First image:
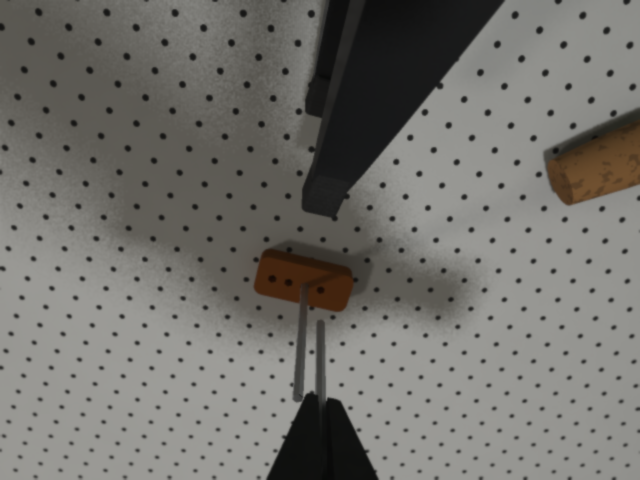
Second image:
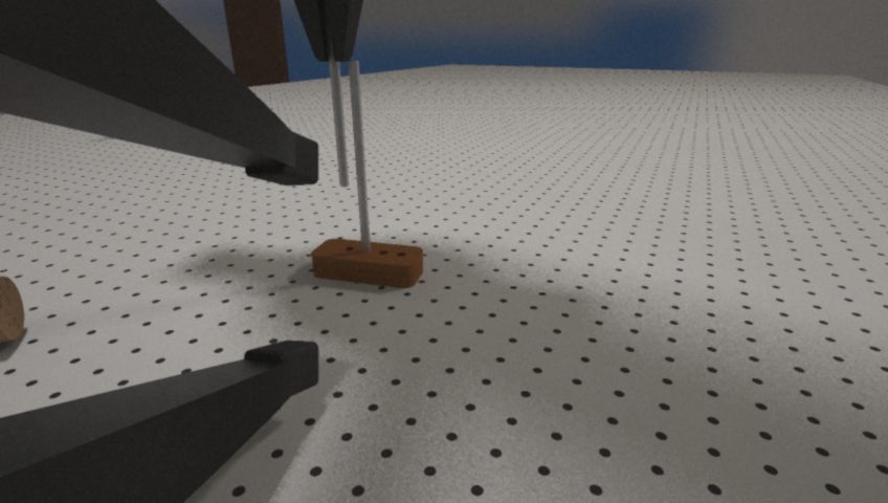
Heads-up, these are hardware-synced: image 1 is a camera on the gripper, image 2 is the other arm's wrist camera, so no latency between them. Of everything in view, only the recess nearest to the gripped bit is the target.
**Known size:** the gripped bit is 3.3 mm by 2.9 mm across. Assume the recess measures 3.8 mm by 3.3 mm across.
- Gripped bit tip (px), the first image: (320, 322)
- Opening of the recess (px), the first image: (320, 290)
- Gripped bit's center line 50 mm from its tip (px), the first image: (320, 426)
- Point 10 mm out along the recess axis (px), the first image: (320, 302)
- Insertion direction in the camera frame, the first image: [0.00, -0.39, 0.92]
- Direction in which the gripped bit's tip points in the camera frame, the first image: [0.00, -0.38, 0.93]
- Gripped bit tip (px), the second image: (344, 185)
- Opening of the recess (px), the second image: (349, 248)
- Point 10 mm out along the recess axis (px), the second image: (347, 223)
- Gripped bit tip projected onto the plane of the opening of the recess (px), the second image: (349, 248)
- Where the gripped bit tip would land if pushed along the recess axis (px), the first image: (320, 290)
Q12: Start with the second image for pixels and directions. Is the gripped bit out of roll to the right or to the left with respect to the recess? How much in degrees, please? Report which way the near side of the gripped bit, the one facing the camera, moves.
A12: Hard to tell from this view: somewhere between 7° left and 26° right. A closer look or another angle would help.
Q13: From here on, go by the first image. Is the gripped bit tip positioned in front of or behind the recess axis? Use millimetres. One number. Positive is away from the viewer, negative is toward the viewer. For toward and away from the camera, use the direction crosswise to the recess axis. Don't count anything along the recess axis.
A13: 0.0
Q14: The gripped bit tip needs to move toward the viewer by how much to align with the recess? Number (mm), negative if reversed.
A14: 0.0
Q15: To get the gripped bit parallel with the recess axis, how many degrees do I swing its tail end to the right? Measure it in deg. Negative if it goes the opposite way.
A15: 0
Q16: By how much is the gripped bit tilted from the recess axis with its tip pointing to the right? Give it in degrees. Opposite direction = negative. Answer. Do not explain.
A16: 0
